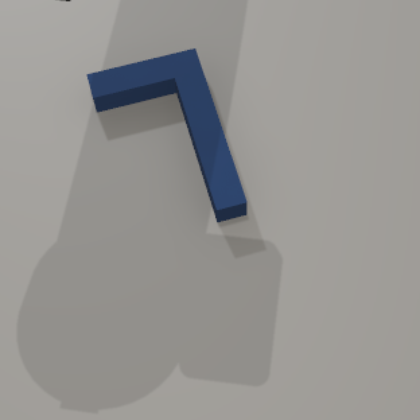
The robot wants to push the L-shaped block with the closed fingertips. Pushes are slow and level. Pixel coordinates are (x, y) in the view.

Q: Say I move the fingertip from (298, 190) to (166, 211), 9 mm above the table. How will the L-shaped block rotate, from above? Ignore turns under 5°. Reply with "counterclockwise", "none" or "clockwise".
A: clockwise

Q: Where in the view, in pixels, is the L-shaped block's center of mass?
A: (182, 116)

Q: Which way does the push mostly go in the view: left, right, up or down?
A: left
